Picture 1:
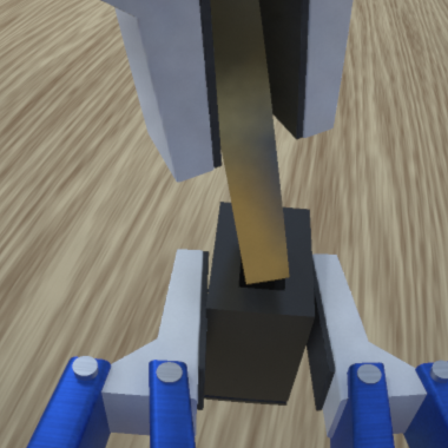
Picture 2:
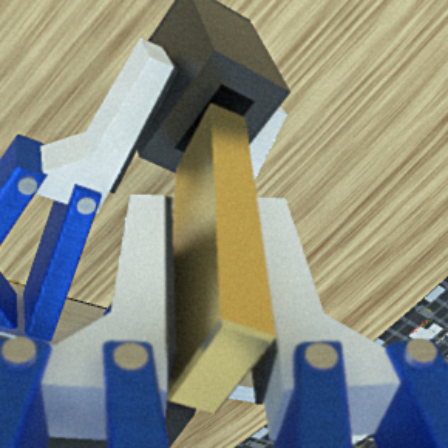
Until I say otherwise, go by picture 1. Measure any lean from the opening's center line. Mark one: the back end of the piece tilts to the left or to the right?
left
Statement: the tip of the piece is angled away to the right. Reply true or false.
true
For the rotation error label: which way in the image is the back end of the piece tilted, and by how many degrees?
Left, 11°
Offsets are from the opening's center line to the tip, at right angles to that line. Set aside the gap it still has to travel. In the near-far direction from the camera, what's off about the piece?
It's too near the camera.
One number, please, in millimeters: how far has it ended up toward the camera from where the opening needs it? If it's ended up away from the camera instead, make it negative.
+2.6 mm
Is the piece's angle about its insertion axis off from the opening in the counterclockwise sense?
Yes.
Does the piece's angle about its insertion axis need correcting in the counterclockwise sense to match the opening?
No.
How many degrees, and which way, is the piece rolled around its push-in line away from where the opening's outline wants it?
9° counterclockwise.
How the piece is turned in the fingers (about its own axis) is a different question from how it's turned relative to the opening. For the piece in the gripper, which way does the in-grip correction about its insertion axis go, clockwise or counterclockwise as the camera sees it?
counterclockwise
